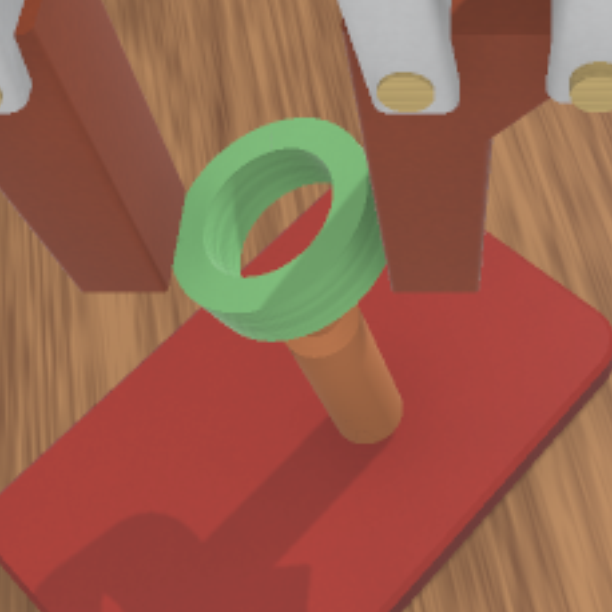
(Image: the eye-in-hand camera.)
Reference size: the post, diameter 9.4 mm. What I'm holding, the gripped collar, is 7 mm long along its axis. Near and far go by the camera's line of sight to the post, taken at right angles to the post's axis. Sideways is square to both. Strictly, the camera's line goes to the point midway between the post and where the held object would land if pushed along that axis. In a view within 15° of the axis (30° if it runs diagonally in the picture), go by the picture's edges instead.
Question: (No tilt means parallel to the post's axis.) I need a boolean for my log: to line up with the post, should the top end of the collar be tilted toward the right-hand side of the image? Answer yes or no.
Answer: yes

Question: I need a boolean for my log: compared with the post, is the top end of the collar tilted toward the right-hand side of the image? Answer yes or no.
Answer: no

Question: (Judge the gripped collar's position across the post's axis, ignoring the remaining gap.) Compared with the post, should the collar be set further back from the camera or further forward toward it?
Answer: Further forward

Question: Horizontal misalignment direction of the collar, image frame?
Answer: right
